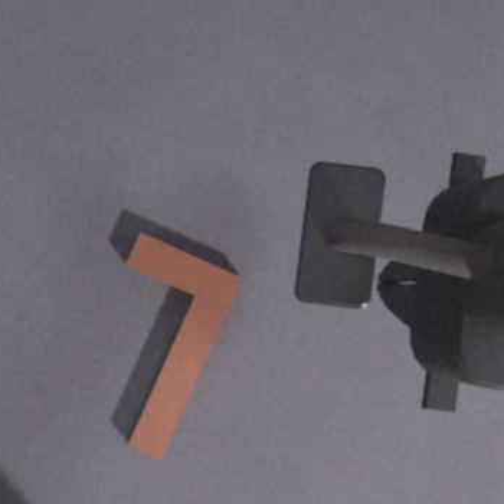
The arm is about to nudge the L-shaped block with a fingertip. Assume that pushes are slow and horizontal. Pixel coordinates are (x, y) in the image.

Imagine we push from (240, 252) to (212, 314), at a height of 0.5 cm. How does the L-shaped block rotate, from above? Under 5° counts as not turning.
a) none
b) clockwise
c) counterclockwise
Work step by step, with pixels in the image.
In the image, it goes mostly down.
The center of mass is at (180, 334).
The push's line passes right of the center of mass.
Pushing down, right of the center of mass, turns it clockwise.
Answer: b
